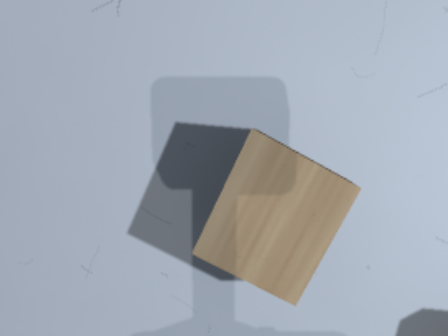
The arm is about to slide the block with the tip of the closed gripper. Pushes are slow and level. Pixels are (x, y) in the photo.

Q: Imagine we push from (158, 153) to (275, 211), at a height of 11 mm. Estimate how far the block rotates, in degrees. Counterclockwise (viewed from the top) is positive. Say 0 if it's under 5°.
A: 0
